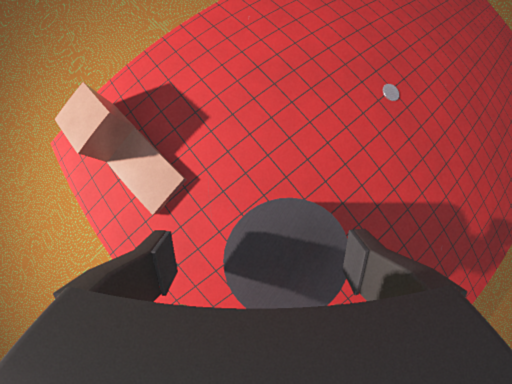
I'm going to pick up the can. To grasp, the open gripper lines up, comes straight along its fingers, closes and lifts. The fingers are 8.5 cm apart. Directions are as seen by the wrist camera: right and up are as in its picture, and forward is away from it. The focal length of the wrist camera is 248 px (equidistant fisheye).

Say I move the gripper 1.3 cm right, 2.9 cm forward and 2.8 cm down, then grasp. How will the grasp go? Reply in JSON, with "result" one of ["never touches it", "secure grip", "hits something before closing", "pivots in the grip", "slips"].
{"result": "secure grip"}

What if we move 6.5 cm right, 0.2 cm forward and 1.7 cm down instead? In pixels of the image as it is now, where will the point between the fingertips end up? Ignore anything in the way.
(379, 277)

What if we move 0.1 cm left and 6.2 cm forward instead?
(257, 232)
